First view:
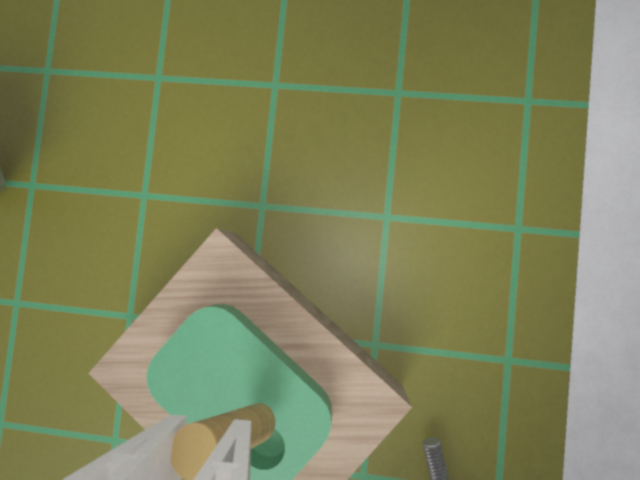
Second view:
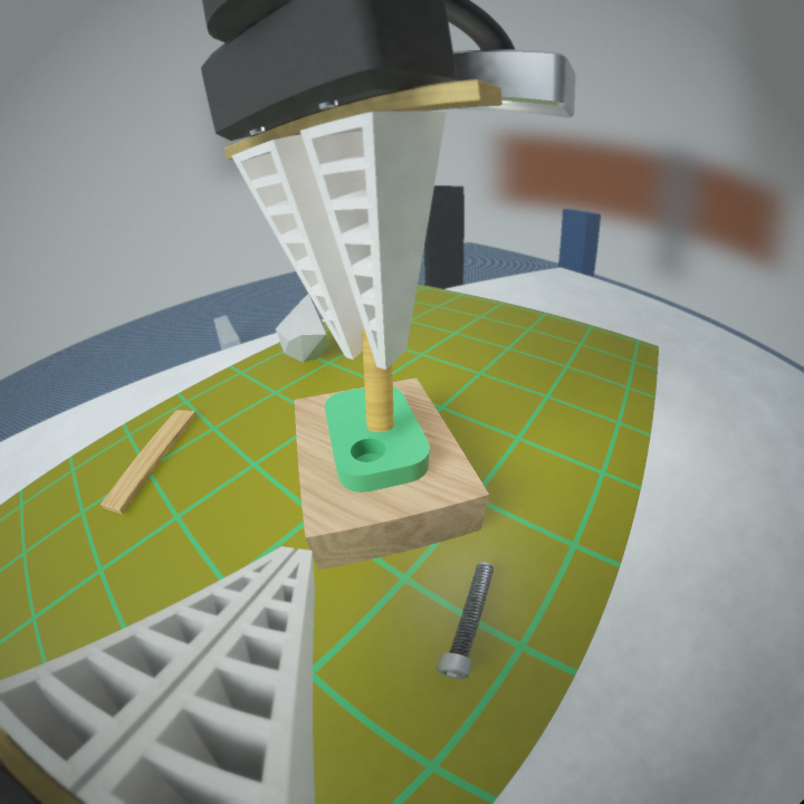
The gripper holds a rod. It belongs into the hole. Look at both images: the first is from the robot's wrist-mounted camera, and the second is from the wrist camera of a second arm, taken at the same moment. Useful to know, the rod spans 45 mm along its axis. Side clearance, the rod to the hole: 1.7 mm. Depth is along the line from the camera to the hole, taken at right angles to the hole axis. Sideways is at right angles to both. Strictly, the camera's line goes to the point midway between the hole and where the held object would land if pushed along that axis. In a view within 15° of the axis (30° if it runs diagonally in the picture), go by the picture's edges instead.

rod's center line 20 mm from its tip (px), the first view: (234, 432)
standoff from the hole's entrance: 0.6 cm
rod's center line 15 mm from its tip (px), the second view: (379, 395)
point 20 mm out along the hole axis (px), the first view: (249, 478)

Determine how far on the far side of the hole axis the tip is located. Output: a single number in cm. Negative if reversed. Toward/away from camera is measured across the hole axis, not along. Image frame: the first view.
-1.0

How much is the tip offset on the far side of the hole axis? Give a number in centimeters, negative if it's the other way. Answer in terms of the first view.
-1.0
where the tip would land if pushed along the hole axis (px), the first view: (262, 415)
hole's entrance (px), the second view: (368, 449)
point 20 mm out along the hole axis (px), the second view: (363, 414)
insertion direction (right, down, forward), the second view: [0.05, 0.83, 0.55]

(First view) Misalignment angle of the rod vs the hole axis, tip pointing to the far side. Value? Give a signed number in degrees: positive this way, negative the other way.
9

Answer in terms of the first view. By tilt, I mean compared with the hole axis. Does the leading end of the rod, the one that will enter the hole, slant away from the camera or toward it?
away
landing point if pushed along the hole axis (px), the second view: (381, 435)
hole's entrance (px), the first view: (263, 447)

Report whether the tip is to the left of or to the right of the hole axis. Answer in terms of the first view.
left
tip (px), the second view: (380, 426)

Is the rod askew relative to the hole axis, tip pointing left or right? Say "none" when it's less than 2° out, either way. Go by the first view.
right

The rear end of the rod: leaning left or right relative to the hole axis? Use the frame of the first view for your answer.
left
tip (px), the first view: (258, 422)
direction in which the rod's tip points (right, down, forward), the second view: [0.03, 0.95, 0.31]

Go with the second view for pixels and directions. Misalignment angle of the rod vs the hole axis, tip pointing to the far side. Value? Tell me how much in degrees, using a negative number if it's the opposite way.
-16

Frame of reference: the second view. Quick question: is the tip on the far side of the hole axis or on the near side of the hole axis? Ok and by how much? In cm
far side, 0.9 cm
